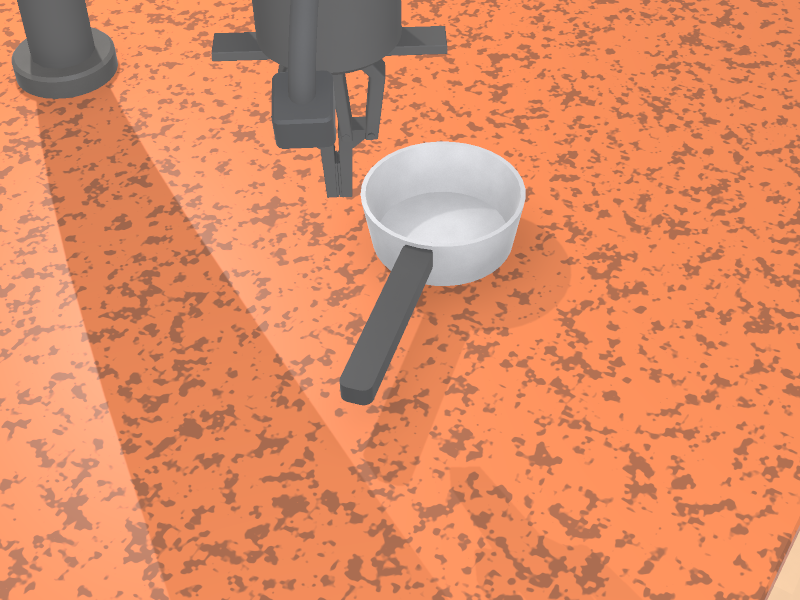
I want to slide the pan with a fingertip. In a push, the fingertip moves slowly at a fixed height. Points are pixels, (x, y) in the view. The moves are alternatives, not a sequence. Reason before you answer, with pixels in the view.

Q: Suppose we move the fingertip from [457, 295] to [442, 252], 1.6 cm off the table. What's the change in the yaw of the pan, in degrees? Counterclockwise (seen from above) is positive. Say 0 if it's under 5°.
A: Center of mass: [437, 230]
Looking along the push, its line passes 0.2 cm left of the center of mass.
That leaves almost no lever to turn it.
Answer: 0

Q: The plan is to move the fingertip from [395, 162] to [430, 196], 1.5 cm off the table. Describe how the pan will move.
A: Center of mass: [437, 230]
Looking along the push, its line passes 1.8 cm left of the center of mass.
Pushing on the left turns it clockwise.
Answer: It slides, and turns clockwise by about 10° (seen from above).

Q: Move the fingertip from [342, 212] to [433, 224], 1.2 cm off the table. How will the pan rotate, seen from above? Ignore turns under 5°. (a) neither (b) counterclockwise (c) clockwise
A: Center of mass: [437, 230]
Looking along the push, its line passes 1.2 cm left of the center of mass.
Pushing on the left turns it clockwise.
Answer: c

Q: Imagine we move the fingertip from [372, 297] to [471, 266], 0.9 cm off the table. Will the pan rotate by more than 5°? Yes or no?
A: Center of mass: [437, 230]
Looking along the push, its line passes 3.8 cm right of the center of mass.
Pushing on the right turns it counterclockwise.
Answer: Yes

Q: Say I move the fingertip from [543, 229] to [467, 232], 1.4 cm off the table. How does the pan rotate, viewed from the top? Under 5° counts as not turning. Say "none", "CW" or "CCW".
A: Center of mass: [437, 230]
The line of the push goes through the center of mass.
That leaves almost no lever to turn it.
Answer: none
